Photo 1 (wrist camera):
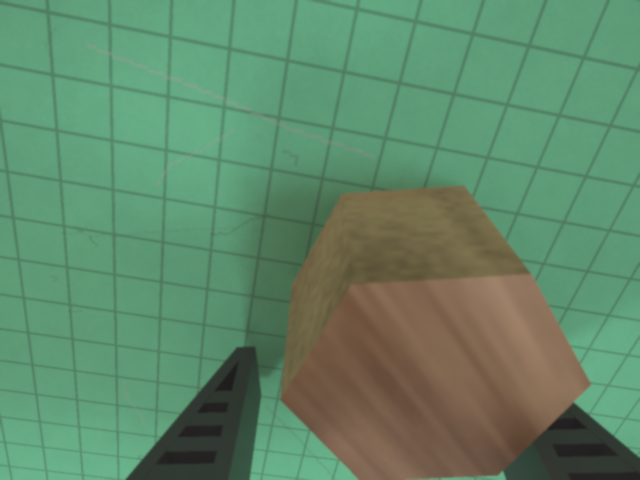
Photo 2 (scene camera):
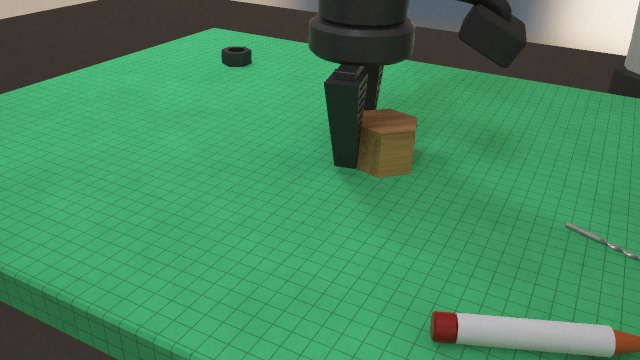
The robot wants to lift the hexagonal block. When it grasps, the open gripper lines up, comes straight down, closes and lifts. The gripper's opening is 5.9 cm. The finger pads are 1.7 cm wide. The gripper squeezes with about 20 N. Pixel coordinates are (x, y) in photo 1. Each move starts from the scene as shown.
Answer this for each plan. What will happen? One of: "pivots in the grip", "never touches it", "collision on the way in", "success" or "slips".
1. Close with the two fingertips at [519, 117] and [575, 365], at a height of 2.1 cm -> slips
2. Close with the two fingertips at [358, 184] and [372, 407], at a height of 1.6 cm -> success
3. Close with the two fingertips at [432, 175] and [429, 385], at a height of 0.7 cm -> success
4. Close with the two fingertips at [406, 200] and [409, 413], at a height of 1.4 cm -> success
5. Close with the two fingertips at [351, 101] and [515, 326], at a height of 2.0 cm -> collision on the way in
